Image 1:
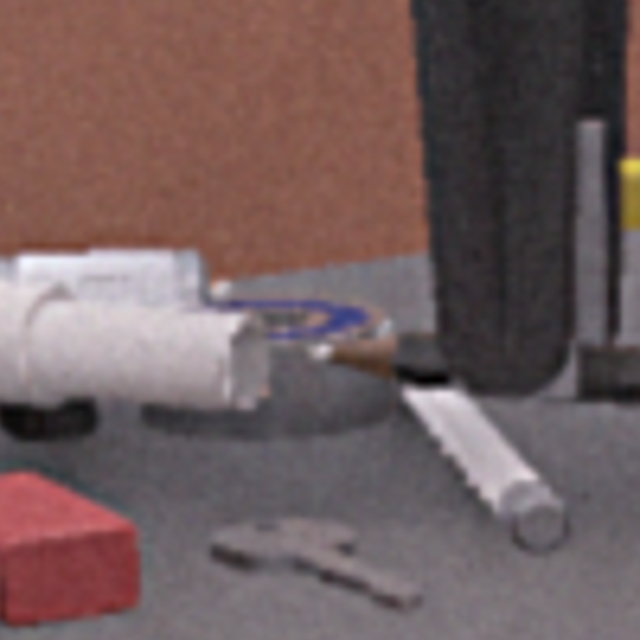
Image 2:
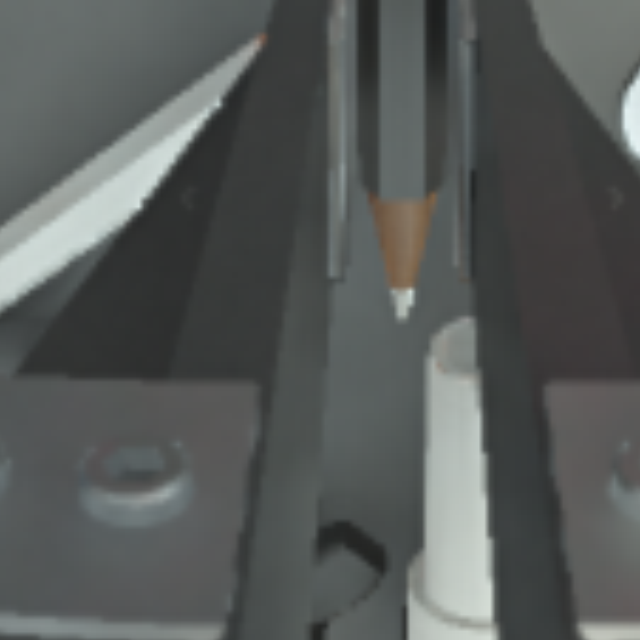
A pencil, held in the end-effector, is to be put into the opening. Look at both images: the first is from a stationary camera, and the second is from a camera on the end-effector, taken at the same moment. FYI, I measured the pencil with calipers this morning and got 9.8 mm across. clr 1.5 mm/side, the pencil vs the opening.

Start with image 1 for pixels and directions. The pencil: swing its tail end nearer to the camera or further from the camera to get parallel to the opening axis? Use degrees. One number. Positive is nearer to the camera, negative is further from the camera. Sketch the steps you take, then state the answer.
If it were straight, the pencil would be seen about 59° from end-on
It's seen about 60° from end-on
Its tail end leans 60 - 59 = 1° further from the camera, so its leading end points nearer to the camera
Answer: +1

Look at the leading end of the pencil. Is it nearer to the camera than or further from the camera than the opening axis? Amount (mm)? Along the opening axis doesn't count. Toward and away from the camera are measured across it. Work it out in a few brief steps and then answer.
Image 1: leading end at (308, 351), opening at (249, 363)
Image 2: leading end at (402, 317), opening at (495, 348)
Let g be the gap along the axis, d the offset away from image 1's camera, and s the offset downward in image 1
s ≈ -2.7 mm
In image 1 it looks 9.5 mm out along the axis: 0.85 g + 0.52 d = 9.5
In image 2 it looks -11.1 mm across the axis (right is positive): -0.99 d + 0.15 s = -11.1
Solving: g = 4.6 mm, d = 10.8 mm
Answer: 10.8 mm further
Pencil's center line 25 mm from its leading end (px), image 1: (443, 362)
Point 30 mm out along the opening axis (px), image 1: (410, 377)
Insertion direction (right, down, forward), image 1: [-0.88, -0.07, 0.47]
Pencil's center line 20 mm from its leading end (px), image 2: (402, 167)
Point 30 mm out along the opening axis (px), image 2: (505, 124)
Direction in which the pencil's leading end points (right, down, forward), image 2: [0.00, 0.94, 0.33]
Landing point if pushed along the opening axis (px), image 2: (401, 348)
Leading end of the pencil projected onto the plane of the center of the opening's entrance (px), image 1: (284, 349)
